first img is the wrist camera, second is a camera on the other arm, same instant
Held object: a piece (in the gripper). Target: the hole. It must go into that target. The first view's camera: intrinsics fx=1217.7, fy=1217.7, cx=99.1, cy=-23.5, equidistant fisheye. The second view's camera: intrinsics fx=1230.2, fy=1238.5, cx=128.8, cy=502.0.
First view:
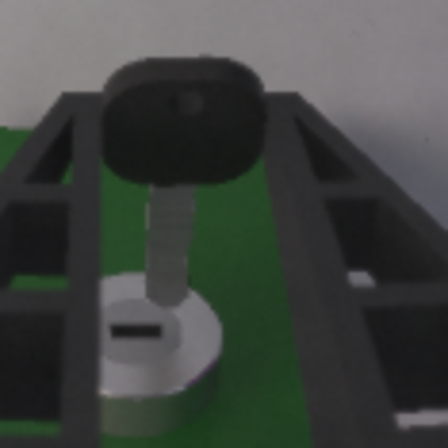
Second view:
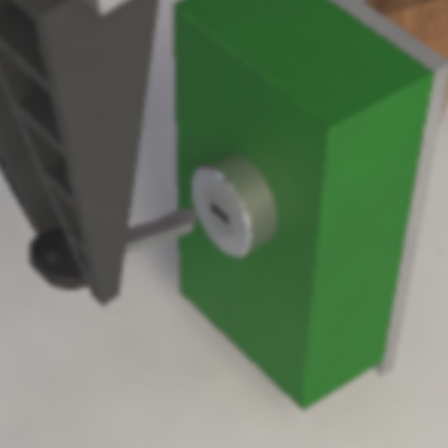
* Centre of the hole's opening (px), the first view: [136, 331]
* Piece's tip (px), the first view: [168, 300]
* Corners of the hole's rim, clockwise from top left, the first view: [110, 323], [161, 323], [162, 339], [110, 339]
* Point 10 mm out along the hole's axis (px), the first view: [137, 280]
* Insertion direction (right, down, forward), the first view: [0.00, 0.86, 0.51]
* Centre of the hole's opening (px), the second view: [219, 212]
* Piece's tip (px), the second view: [193, 215]
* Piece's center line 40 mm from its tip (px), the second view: [60, 261]
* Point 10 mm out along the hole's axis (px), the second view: [187, 230]
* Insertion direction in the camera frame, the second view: [0.81, -0.50, 0.30]
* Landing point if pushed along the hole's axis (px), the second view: [208, 207]
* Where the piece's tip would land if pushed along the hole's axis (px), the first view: [167, 323]
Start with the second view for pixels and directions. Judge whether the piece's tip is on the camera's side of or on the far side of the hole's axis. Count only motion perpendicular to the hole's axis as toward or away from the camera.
Far side
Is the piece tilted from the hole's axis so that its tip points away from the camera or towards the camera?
Away
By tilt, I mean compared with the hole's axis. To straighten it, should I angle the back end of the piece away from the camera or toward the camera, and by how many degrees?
Away from the camera, 9 degrees
